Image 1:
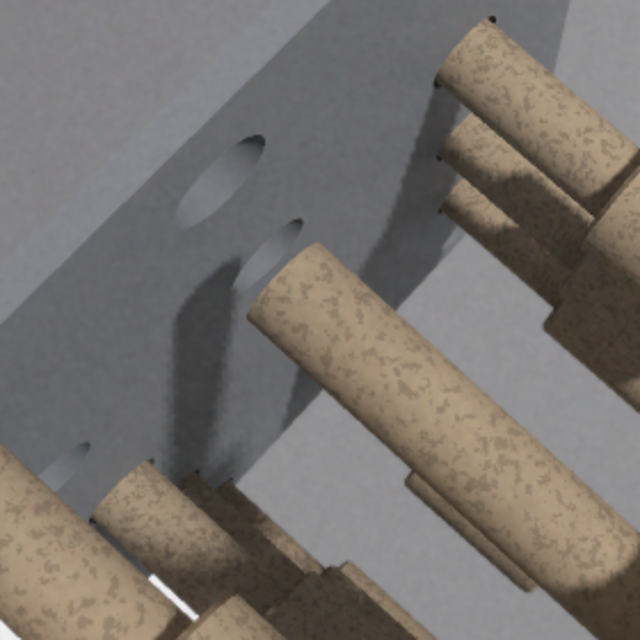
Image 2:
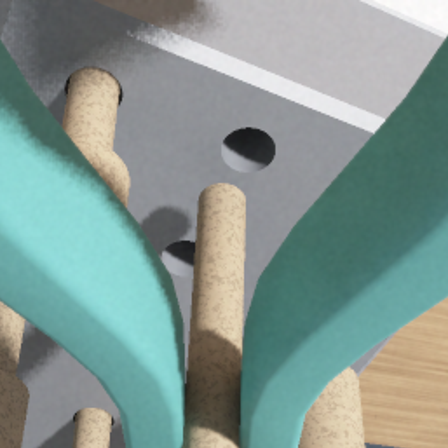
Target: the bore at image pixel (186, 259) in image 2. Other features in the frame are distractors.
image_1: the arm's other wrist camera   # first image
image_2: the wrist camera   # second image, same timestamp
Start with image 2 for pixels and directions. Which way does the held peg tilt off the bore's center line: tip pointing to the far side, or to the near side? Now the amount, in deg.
1.4° to the near side
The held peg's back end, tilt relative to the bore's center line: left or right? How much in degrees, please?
1.2° left
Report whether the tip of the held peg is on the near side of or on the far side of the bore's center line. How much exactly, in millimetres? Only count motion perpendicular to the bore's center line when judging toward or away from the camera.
20 mm to the near side
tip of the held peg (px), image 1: (284, 281)
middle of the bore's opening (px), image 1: (268, 255)
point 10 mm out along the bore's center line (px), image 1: (348, 326)
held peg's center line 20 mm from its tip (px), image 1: (477, 456)
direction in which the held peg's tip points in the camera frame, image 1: [-0.75, -0.66, 0.05]
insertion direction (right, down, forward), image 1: [-0.76, -0.65, 0.08]
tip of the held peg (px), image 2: (222, 201)
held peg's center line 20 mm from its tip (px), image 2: (218, 290)
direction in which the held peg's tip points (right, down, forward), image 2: [0.03, -0.81, 0.59]
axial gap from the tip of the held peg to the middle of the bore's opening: 7 mm
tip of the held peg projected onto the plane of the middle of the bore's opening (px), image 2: (222, 174)
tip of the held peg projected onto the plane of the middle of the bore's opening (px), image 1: (215, 220)
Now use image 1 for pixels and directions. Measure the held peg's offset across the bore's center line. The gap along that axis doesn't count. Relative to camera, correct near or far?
Far
